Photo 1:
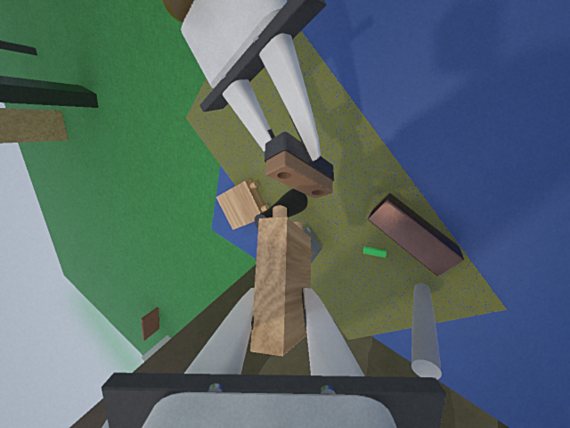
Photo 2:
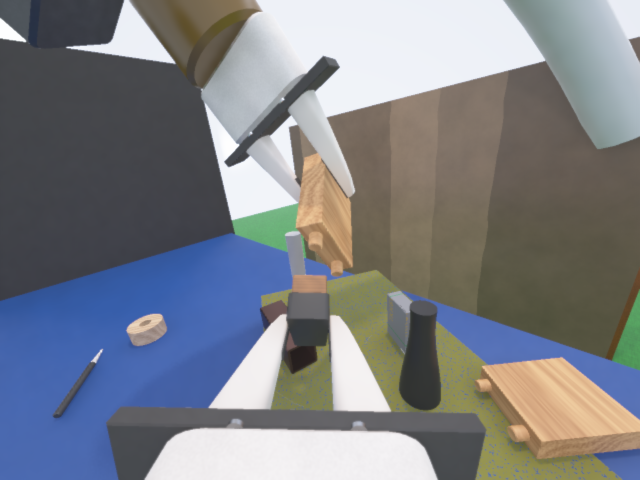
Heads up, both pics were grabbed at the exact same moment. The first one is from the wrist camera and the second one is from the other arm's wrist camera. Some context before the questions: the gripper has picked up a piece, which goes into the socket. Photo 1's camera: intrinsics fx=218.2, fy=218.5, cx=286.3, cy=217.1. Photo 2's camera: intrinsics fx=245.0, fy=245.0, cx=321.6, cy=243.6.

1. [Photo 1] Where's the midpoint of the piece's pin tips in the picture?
x=289, y=215
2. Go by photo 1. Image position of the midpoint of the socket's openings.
x=302, y=184
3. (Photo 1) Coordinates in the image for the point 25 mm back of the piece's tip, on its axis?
x=288, y=251
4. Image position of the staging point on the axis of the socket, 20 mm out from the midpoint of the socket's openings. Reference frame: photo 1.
x=302, y=211
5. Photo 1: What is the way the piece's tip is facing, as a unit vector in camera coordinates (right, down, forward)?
[0.03, -0.96, 0.29]
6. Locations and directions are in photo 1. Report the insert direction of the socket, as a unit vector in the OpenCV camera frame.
[0.01, -0.95, 0.30]
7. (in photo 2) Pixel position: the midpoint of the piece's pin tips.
x=326, y=262
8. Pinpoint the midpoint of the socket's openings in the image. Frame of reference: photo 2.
x=311, y=295
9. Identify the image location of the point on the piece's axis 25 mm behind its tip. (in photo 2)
x=327, y=232
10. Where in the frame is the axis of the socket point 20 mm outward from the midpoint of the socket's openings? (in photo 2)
x=312, y=267
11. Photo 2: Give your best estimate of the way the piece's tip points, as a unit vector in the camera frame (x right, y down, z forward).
[-0.04, 0.82, -0.57]
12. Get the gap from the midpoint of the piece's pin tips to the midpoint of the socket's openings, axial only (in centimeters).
2.22 cm
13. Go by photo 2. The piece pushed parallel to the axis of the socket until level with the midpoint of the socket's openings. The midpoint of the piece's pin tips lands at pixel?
x=326, y=293
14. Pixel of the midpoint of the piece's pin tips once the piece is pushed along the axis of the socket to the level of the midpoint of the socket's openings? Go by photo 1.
x=289, y=187
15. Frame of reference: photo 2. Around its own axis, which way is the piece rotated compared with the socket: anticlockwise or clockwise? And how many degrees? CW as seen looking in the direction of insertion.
clockwise, 25 deg
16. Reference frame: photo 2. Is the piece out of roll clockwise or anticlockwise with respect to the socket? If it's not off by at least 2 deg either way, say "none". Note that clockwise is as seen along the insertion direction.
clockwise
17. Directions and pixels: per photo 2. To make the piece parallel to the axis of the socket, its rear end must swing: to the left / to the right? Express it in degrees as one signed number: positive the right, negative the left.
-1
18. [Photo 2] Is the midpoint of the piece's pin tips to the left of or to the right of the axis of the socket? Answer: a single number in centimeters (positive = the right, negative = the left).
+0.97
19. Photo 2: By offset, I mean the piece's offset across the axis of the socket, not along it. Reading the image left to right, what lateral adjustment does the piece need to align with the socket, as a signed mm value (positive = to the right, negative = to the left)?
-9.7 mm
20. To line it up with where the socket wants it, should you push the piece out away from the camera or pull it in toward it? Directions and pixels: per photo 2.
Push out
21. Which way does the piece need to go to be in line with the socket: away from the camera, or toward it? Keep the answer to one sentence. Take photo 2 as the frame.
It needs to go away from the camera.
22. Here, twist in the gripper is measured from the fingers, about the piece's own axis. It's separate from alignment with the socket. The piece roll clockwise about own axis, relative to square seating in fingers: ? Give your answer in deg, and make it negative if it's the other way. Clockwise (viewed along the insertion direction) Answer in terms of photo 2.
-18
